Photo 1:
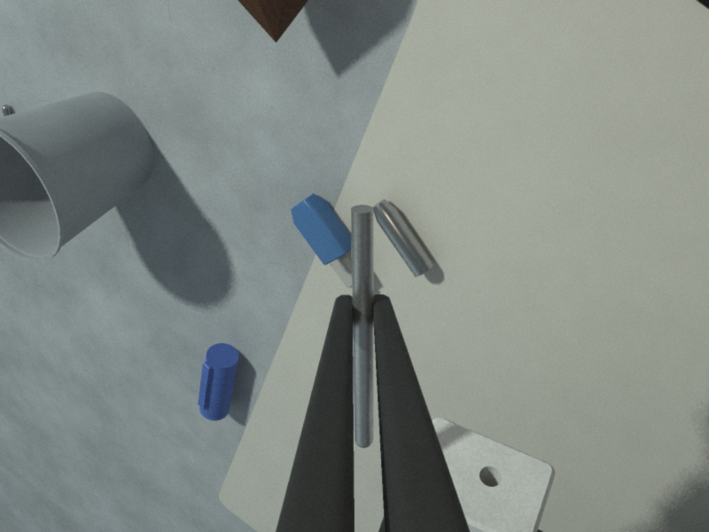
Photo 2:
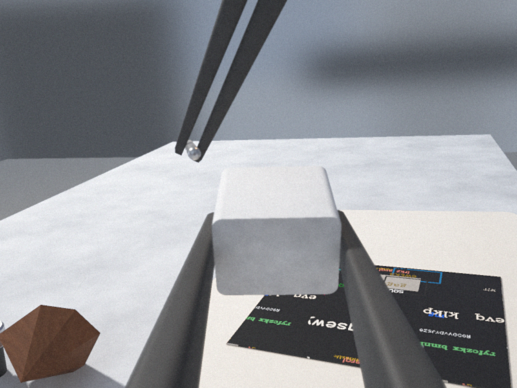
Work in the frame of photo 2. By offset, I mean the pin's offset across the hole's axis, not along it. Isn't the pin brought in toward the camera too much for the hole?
Yes
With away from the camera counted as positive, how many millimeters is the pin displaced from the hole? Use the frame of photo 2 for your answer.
-8.4 mm
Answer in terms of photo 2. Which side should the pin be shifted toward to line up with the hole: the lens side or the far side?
the far side
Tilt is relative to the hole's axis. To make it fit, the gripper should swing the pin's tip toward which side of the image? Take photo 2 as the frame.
Left
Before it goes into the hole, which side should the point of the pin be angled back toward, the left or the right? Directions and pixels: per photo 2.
It should be angled back toward the left.
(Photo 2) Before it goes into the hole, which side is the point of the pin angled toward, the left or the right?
It's angled toward the right.
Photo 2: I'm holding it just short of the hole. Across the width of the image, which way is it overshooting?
To the left.
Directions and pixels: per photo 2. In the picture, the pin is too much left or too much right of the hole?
Too much left
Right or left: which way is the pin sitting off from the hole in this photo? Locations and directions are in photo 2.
left
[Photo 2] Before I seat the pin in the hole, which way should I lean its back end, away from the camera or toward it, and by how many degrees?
Toward the camera, by 19 degrees.
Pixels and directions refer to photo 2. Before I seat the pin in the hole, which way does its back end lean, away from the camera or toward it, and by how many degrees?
Away from the camera, by 19 degrees.
